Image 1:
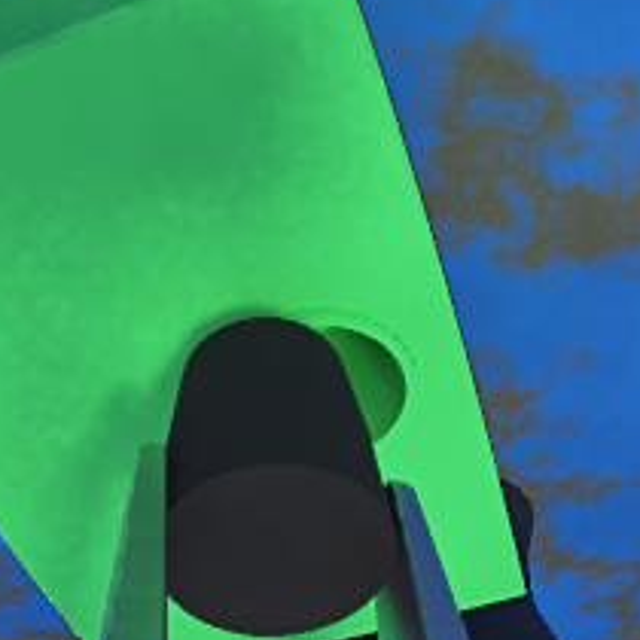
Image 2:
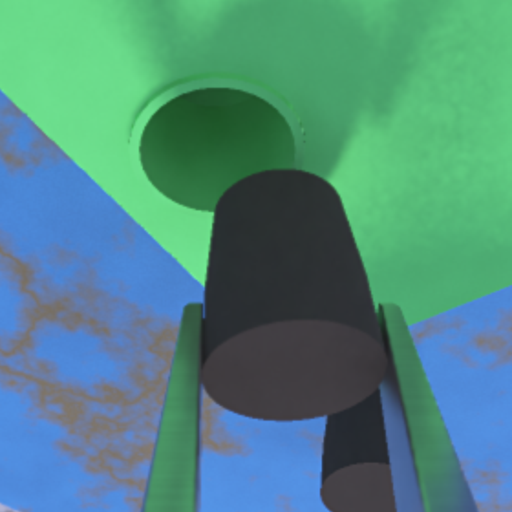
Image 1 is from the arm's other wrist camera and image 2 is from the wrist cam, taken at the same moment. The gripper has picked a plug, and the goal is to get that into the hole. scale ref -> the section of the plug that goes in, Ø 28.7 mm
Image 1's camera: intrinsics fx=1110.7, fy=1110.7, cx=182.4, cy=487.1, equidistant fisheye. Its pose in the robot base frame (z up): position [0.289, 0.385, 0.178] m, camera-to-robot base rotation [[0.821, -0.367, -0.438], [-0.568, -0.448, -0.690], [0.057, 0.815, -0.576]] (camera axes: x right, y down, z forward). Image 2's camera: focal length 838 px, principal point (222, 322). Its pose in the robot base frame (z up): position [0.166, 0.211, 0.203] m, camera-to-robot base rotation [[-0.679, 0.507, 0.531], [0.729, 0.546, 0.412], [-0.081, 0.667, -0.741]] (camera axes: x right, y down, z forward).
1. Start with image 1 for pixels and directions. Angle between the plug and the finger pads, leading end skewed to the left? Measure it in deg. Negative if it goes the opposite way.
-2
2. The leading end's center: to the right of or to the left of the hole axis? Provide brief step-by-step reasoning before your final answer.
Leading end at (263, 385), hole at (316, 397)
Gap along the axis ≈ 8.9 mm
Pushed straight in, it lands at (260, 348)
Its miss has a component of 50.3 px to the left
Scale that way ≈ 6.36 px/mm
Offset = 50.3 / 6.36 = 7.9 mm
Final answer: Left
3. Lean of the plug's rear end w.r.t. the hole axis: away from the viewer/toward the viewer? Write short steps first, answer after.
If it were straight, the plug would be seen about 41° from end-on
It's seen about 37° from end-on
Its rear end leans 41 - 37 = 4° toward the viewer, so its leading end points away from the viewer
Final answer: Toward
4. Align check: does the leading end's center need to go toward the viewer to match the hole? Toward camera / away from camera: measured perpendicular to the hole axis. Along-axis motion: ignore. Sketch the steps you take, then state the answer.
Image 1: leading end at (263, 385), hole at (316, 397)
Image 2: leading end at (278, 216), hole at (217, 154)
Let g be the gap along the axis, d the offset away from image 1's camera, and s the offset to the right in image 1
s ≈ -7.9 mm
In image 1 it looks -2.7 mm out along the axis: 0.66 g + 0.75 d + 0.02 s = -2.7
In image 2 it looks 11.7 mm out along the axis: 0.62 g - 0.73 d + 0.27 s = 11.7
Solving: g = 9.0 mm, d = -11.3 mm
Final answer: No
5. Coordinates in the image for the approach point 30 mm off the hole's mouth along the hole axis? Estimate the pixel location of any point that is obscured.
(333, 538)
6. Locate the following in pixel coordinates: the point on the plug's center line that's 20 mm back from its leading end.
(270, 475)
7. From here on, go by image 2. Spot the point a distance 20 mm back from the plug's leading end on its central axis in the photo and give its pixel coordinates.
(286, 300)
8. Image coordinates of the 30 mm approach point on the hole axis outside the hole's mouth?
(218, 269)
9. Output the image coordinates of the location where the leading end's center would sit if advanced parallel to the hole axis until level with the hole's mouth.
(275, 185)
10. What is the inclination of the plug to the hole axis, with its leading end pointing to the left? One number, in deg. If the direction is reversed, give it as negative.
1
